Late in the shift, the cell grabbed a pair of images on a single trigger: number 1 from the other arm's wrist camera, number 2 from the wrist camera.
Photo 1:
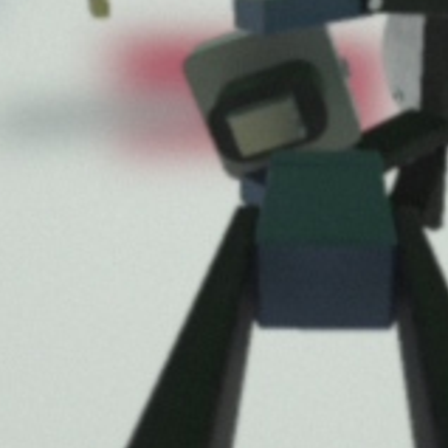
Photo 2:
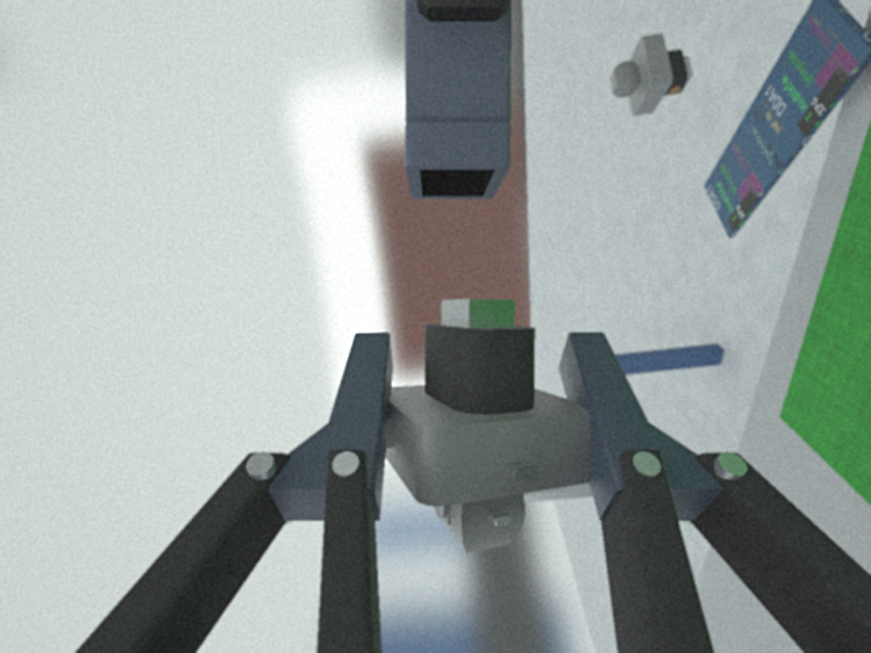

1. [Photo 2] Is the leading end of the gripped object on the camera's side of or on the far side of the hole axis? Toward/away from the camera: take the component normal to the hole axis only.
far side
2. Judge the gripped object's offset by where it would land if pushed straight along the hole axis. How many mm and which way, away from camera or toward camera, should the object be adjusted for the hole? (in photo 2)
16 mm toward the camera.
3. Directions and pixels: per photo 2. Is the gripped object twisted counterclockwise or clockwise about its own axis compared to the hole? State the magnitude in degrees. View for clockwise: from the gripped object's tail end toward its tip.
clockwise, 19°
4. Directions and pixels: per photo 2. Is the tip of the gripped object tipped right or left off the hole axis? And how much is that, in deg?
0°
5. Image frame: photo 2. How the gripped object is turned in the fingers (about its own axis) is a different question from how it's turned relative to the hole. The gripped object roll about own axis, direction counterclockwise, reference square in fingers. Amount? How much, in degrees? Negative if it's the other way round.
-19
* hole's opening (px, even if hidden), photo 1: (325, 188)
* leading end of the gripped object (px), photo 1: (265, 128)
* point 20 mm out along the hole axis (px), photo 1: (326, 154)
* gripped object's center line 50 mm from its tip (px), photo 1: (278, 75)
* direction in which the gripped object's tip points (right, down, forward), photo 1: [-0.02, 0.34, -0.94]
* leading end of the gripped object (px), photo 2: (476, 299)
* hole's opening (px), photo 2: (454, 184)
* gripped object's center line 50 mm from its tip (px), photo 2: (475, 506)
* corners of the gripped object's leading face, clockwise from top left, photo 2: (443, 300), (469, 299), (512, 299), (481, 300)
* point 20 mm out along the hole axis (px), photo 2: (454, 285)
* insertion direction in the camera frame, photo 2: [0.00, -1.00, -0.05]
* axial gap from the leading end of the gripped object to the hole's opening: 23 mm
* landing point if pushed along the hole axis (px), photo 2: (476, 202)
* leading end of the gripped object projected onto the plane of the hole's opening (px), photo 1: (257, 163)
